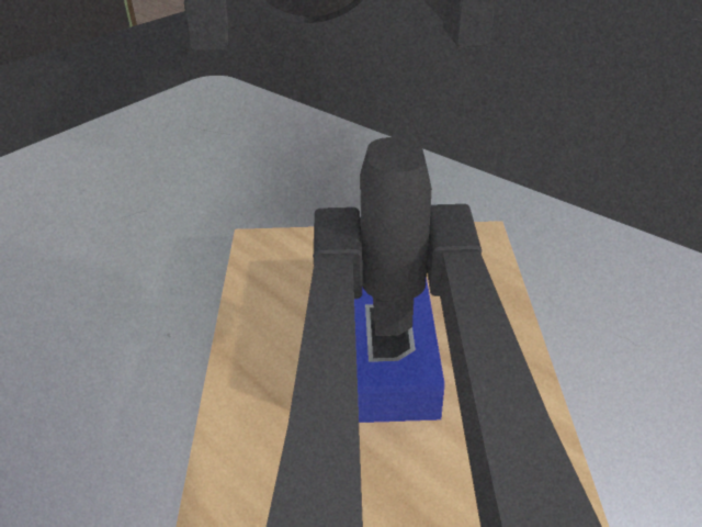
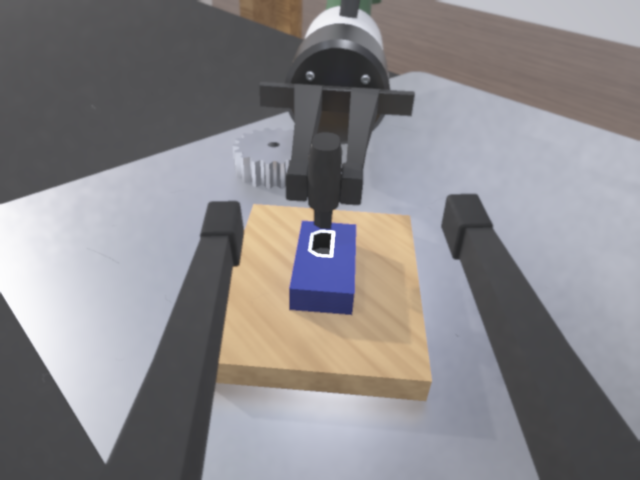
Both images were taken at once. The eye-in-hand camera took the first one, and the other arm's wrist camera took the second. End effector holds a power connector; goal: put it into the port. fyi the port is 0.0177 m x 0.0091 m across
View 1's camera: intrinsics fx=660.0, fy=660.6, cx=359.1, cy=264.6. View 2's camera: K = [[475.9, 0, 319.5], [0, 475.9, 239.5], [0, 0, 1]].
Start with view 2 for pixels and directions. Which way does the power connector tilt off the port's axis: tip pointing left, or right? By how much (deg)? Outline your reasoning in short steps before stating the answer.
Tip at x=323, y=217
30 mm back along its center line: x=325, y=161
If it were straight, that would be at x=326, y=159
The difference has a component of 0.7 px left
At about 2.36 px/mm, that's 0.7 / 2.36 = 0.3 mm
Its tail end leans asin(0.3 / 30) = 1° that way, so its tip points right
Final answer: 1° right
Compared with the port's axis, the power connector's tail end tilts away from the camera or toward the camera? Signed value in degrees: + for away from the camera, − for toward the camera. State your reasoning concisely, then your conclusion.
Tip at x=323, y=217
30 mm back along its center line: x=325, y=161
If it were straight, that would be at x=326, y=159
The difference has a component of 1.8 px toward the camera
At about 1.12 px/mm, that's 1.8 / 1.12 = 1.6 mm
Its tail end leans asin(1.6 / 30) = 3° that way, so its tip points away from the camera
Final answer: -3
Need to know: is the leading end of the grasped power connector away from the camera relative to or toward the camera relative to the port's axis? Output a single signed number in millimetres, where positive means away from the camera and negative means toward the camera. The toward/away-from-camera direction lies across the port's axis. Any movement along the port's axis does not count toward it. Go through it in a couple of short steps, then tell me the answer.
View 2: tip at x=323, y=217, port at x=321, y=243
View 1: tip at x=391, y=311, port at x=389, y=331
Let g be the gap along the axis, d the offset away from view 2's camera, and s the offset to the right in view 2
s ≈ 0.2 mm
In view 2 it looks 11.7 mm out along the axis: 0.79 g + 0.61 d = 11.7
In view 1 it looks 4.5 mm out along the axis: 0.71 g - 0.69 d - 0.09 s = 4.5
Solving: g = 11.1 mm, d = 4.8 mm
Final answer: 4.8
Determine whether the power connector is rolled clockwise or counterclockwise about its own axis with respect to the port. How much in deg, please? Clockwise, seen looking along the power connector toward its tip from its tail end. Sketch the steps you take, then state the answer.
Across its tip, its midline runs from x=314, y=217 to x=332, y=218
Matched to the port, that would run from x=314, y=217 to x=332, y=218
So it's rolled about 0°
Final answer: 0°
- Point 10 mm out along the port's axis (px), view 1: x=390, y=300
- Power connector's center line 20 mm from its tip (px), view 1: x=393, y=238
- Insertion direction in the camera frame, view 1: [0.01, 0.78, 0.63]
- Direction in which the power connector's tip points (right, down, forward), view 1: [0.01, 0.81, 0.58]
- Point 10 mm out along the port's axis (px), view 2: x=322, y=225
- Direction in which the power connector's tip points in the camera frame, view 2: [-0.02, 0.76, 0.65]
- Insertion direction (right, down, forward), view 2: [-0.04, 0.79, 0.61]
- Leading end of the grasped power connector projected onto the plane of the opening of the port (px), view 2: x=322, y=236
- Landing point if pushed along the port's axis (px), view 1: x=391, y=345
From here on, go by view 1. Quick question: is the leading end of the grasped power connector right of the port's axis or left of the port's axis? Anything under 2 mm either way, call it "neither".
neither
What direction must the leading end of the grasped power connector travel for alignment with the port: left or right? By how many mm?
0.4 mm left
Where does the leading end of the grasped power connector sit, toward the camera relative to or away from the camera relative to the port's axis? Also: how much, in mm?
4.8 mm toward
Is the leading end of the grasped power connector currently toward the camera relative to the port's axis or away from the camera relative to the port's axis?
Toward
